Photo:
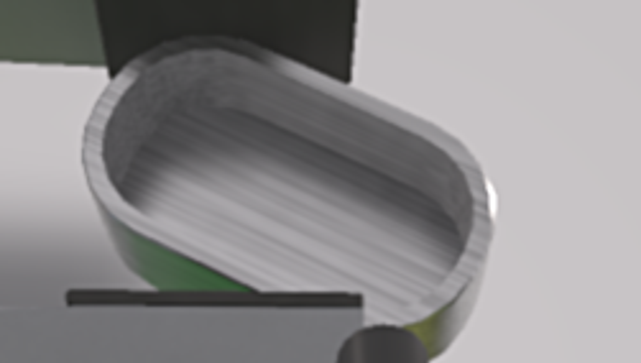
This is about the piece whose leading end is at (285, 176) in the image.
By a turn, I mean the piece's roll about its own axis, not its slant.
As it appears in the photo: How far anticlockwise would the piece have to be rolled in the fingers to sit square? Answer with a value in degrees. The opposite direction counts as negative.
28
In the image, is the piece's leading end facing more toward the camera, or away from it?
toward
